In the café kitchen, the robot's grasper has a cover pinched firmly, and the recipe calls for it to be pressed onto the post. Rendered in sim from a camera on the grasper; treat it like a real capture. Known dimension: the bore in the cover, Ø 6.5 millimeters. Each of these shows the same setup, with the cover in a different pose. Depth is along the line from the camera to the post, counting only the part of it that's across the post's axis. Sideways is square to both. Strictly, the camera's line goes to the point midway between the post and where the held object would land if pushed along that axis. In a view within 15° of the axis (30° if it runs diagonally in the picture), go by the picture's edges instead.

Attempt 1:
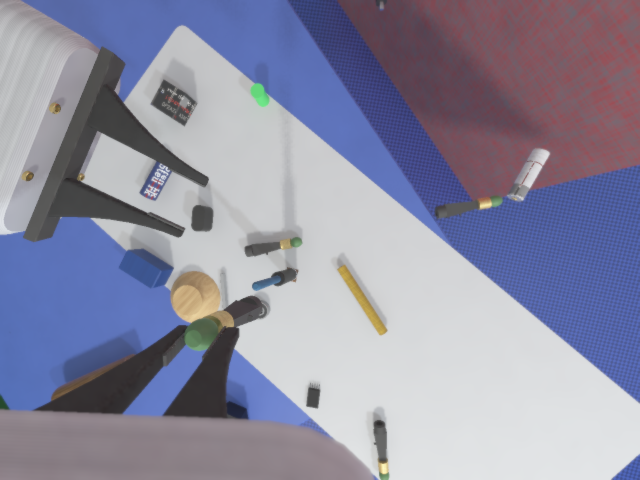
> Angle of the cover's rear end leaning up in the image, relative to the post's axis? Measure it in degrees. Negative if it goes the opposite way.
0.0
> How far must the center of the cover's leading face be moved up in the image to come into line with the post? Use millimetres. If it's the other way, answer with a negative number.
10
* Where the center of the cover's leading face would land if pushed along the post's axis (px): [263, 300]

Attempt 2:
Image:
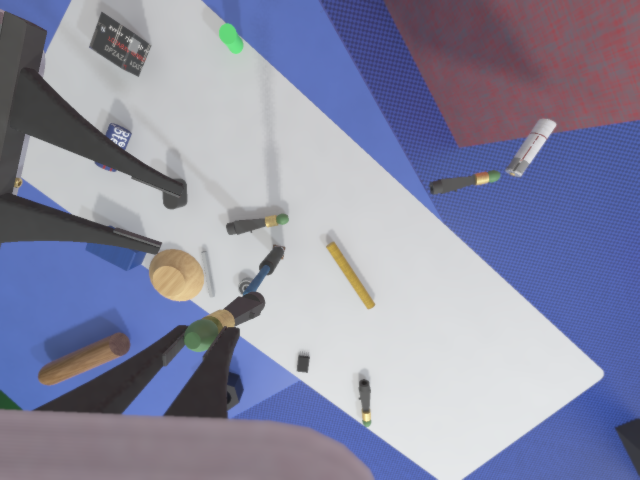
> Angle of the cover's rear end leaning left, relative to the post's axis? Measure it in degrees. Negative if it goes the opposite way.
6.3
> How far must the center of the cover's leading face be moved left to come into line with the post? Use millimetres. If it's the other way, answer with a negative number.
7
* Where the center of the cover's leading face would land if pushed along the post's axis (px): [259, 294]

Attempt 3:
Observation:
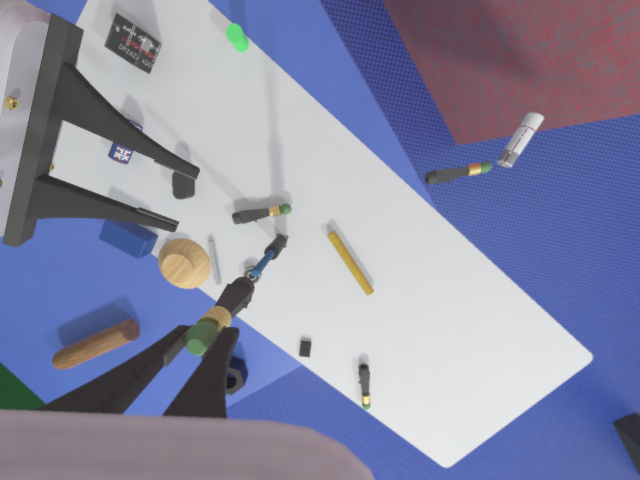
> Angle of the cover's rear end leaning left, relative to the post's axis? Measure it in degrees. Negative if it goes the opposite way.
0.0
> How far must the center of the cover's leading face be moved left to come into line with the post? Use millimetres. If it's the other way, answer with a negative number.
0
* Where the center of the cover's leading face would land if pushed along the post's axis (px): [255, 272]

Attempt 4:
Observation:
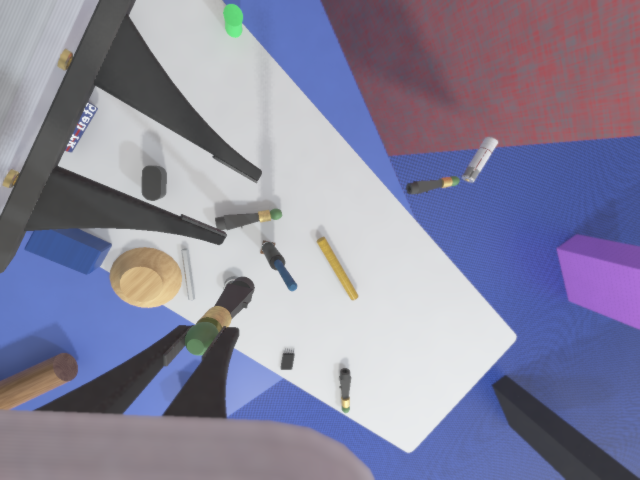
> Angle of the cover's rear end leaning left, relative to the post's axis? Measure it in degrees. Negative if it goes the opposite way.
16.1
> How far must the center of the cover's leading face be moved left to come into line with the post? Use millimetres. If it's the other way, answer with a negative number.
-26
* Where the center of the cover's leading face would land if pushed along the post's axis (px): [243, 286]
